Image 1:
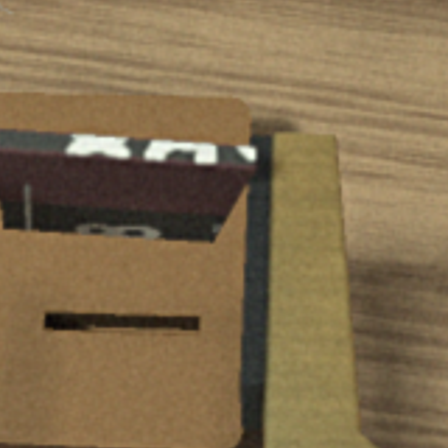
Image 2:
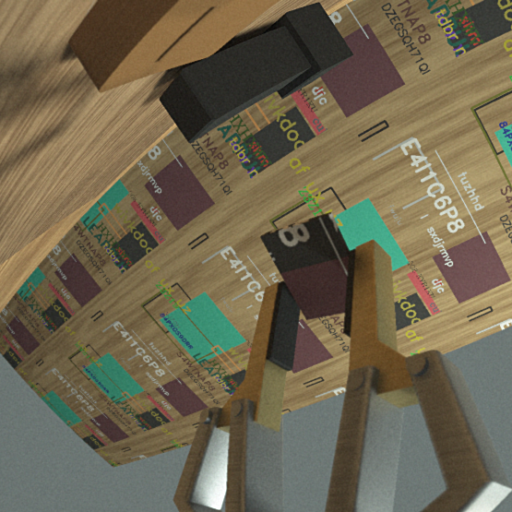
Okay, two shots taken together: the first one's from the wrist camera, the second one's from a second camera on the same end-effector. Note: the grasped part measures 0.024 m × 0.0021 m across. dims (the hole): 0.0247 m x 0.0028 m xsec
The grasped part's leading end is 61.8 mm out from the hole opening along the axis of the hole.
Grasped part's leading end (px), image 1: (108, 227)
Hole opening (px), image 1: (121, 322)
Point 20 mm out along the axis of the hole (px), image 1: (107, 298)
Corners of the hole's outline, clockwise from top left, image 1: (45, 311), (200, 316), (199, 334), (44, 328)
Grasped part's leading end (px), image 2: (293, 224)
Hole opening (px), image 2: (183, 36)
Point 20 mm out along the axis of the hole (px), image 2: (221, 93)
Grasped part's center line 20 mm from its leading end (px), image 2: (323, 281)
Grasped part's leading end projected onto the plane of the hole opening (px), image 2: (171, 47)
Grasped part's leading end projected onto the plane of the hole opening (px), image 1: (152, 323)
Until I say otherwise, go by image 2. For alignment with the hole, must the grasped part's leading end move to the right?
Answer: Yes
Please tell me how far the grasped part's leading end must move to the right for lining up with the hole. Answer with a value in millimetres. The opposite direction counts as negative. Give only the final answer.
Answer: +4.1
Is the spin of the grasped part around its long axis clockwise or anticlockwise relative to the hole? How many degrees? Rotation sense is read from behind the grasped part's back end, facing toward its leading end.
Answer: 0 degrees
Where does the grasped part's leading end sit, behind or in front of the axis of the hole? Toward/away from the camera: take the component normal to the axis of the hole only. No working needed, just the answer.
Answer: Behind
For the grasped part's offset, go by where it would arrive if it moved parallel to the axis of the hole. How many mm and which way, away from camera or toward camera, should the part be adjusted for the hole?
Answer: 2.7 mm toward the camera.
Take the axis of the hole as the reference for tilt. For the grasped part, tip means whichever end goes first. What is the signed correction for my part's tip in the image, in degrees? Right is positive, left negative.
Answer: -8°
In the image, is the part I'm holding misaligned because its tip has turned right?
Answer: Yes
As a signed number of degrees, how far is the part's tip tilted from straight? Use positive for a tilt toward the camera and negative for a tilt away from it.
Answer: +5°
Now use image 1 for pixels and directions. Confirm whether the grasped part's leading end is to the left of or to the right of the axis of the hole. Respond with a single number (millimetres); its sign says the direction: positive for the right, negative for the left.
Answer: +4.9
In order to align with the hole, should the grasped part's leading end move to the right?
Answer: No
